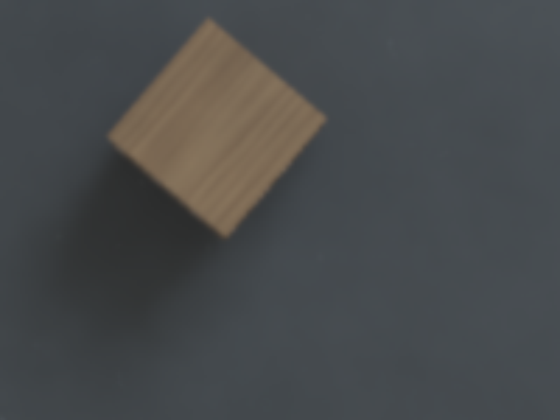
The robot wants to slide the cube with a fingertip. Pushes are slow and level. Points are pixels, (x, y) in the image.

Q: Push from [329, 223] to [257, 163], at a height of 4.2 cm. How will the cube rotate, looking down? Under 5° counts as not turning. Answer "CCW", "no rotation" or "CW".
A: no rotation
